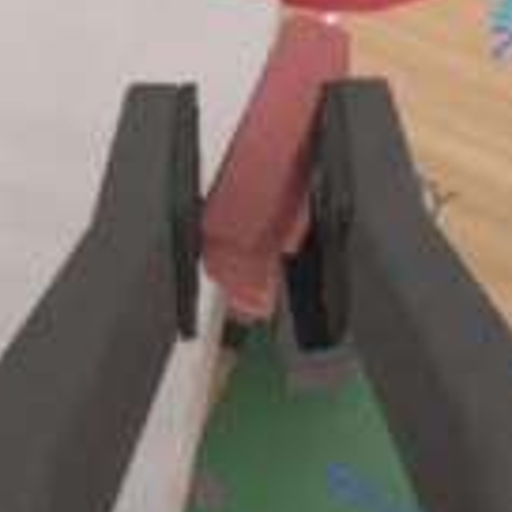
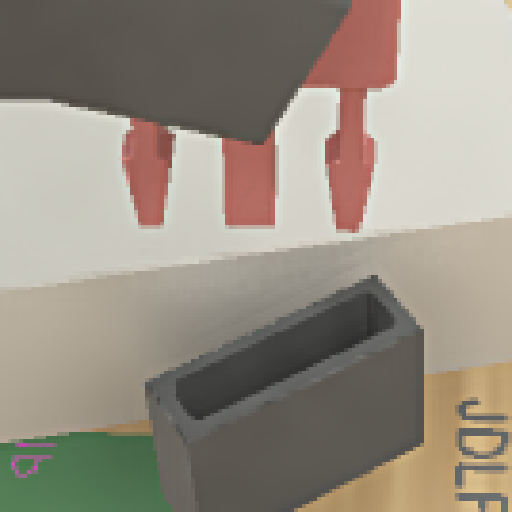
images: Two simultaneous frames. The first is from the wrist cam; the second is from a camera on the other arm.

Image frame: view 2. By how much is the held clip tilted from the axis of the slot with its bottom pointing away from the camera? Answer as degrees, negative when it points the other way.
-3

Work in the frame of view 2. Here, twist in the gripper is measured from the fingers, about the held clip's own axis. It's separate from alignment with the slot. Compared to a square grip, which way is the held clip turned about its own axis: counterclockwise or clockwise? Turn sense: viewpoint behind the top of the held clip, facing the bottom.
Clockwise

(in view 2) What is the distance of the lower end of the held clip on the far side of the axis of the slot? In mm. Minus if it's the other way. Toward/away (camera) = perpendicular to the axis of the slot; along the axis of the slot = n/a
3

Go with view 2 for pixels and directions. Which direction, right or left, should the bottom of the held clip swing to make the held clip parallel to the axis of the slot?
Right

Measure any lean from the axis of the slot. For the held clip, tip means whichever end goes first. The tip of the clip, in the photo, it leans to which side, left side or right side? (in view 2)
left

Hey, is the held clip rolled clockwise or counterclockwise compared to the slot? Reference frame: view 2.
Clockwise

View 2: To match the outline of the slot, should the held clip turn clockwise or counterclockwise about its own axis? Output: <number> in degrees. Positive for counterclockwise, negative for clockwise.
32
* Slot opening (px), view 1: [304, 257]
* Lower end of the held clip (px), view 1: [282, 231]
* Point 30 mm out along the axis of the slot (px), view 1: [309, 208]
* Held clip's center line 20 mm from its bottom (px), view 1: [279, 184]
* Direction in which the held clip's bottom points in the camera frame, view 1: [-0.04, 0.50, 0.86]
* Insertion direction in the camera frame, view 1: [-0.07, 0.44, 0.89]
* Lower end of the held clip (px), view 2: [250, 212]
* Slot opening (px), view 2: [285, 353]
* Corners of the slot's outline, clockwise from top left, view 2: [166, 384], [370, 289], [400, 323], [194, 423]
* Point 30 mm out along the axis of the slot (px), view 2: [271, 194]
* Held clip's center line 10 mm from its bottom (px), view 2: [249, 150]
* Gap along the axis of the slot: 24 mm
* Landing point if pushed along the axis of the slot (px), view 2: [263, 337]
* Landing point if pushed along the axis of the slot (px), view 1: [281, 268]

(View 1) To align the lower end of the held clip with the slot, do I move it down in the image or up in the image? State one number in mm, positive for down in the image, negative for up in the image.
-2

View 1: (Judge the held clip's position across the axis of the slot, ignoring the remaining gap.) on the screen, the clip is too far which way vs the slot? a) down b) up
a
